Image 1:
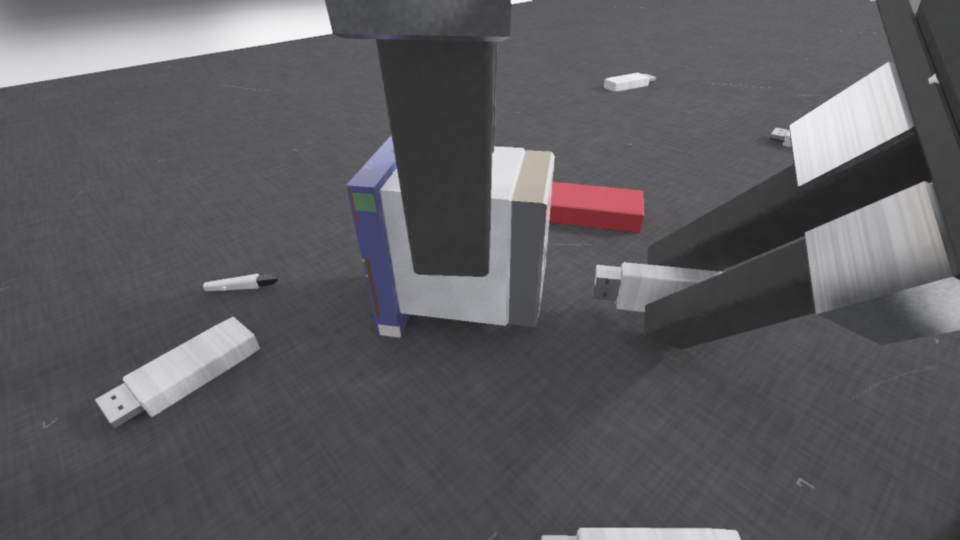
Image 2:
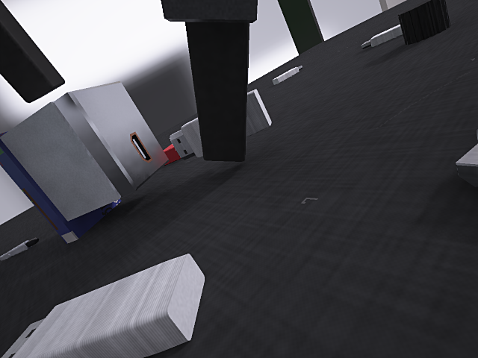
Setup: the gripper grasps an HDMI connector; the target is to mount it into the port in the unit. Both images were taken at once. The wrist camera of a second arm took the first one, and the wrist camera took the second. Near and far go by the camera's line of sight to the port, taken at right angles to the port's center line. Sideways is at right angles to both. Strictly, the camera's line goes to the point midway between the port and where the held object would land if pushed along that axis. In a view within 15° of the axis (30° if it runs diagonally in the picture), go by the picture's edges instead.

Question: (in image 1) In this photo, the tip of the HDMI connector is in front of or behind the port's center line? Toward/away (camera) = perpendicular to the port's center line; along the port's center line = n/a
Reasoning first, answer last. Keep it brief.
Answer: Image 1: tip at [594, 283], port at [544, 261]
Image 2: tip at [177, 148], port at [140, 148]
Let g be the gap along the axis, d the offset away from image 1's camera, and s the offset downward in image 1
s ≈ 6.5 mm
In image 1 it looks 19.1 mm out along the axis: 1.0 g + 0.03 d = 19.1
In image 2 it looks 8.0 mm across the axis (down is positive): 0.55 d + 0.84 s = 8.0
Solving: g = 19.0 mm, d = 4.6 mm
=> behind

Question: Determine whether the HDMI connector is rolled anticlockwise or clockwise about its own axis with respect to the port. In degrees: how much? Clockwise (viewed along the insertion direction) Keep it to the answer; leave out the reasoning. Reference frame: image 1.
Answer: anticlockwise, 1 degree

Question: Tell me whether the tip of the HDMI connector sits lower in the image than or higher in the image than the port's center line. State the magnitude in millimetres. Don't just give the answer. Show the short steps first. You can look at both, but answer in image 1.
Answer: Tip at [594, 283], port at [544, 261]
Gap along the axis ≈ 19.0 mm
Pushed straight in, it lands at [543, 278]
Its miss has a component of 17.4 px toward the bottom of the picture
Scale that way ≈ 2.67 px/mm
Offset = 17.4 / 2.67 = 6.5 mm
=> lower, 6.5 mm
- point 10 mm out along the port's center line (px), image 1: [572, 263]
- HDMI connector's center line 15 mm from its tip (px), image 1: [635, 287]
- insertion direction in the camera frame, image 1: [-0.98, -0.10, 0.16]
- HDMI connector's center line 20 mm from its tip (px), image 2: [210, 132]
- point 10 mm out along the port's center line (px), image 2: [155, 140]
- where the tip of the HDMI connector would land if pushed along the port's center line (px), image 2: [148, 161]
